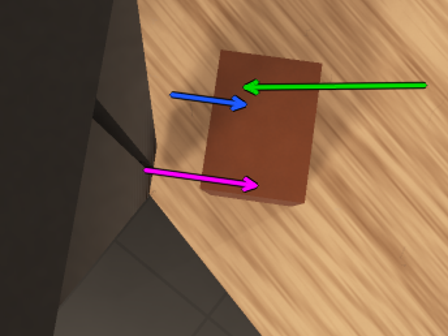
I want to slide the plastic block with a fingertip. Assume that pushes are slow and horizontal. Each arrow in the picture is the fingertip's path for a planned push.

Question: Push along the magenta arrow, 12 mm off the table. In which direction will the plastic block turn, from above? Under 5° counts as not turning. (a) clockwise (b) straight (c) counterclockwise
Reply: c

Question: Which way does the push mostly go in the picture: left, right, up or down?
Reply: right

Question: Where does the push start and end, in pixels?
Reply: From [145, 170] to [255, 185]
